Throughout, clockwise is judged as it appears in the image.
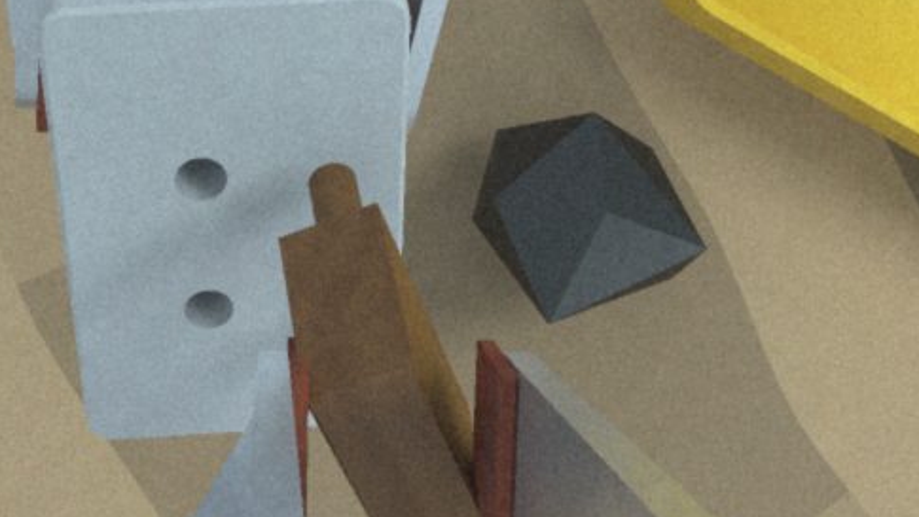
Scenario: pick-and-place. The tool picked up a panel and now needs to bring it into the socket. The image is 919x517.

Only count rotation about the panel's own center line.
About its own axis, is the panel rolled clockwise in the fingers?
No

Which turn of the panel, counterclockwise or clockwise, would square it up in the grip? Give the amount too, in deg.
Clockwise, 21.9 degrees
